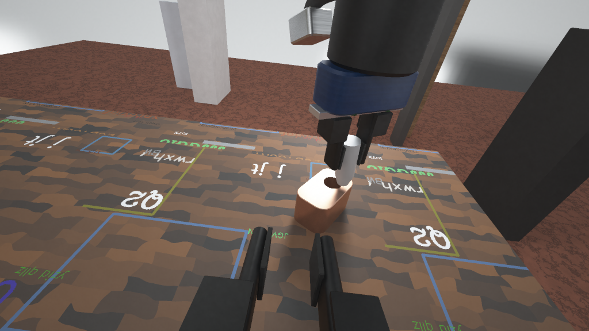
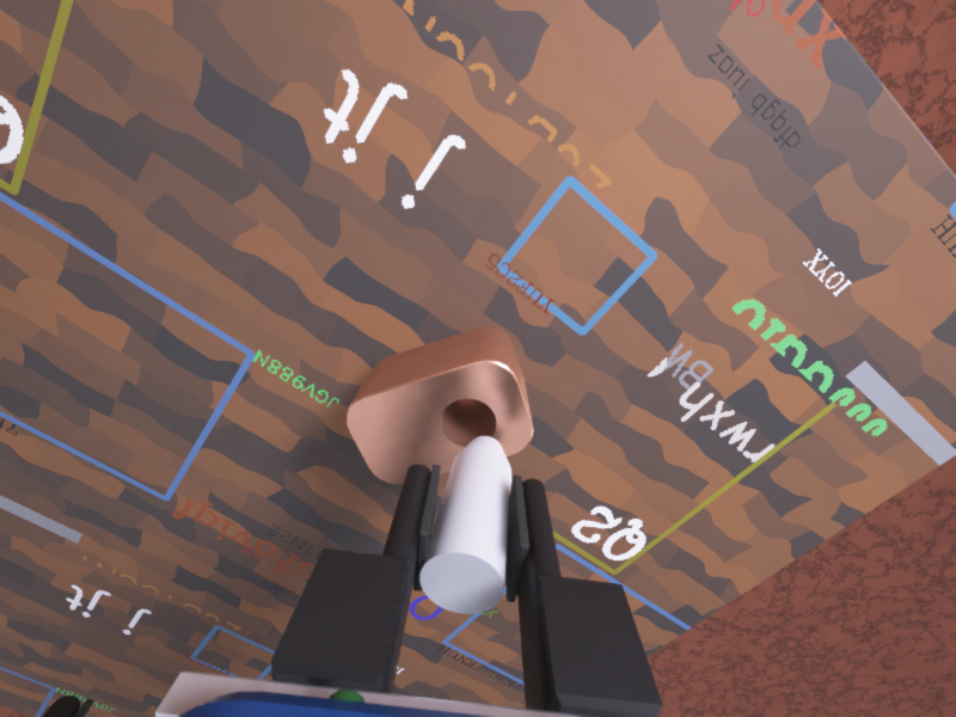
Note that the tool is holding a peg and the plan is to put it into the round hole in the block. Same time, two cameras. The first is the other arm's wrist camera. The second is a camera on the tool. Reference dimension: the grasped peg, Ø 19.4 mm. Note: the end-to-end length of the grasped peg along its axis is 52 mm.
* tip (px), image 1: [342, 182]
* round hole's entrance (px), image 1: [332, 182]
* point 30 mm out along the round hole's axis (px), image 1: [338, 159]
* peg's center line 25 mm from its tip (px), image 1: [346, 163]
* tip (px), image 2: [485, 450]
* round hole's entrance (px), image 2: [468, 423]
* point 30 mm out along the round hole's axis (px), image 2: [463, 480]
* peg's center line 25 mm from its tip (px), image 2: [476, 501]
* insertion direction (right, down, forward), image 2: [0.02, -0.38, 0.92]
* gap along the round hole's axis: 0.0045 m
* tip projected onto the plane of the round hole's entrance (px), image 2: [485, 443]
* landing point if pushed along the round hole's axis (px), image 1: [341, 185]
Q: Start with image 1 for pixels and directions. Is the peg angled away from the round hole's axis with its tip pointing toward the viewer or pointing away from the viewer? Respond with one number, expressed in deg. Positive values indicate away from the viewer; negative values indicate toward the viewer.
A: +4
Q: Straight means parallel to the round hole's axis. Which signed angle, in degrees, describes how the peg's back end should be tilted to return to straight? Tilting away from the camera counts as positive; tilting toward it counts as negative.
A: +4°
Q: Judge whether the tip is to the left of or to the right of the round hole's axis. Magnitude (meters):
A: 0.0101 m right
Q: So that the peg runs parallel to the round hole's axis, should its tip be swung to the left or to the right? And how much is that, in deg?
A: 4° left
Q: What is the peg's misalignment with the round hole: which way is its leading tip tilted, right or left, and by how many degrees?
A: Right, 4 degrees
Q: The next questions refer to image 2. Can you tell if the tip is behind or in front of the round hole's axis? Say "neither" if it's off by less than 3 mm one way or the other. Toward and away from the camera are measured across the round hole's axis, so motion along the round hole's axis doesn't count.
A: behind
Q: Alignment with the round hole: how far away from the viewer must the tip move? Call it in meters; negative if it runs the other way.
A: -0.0079
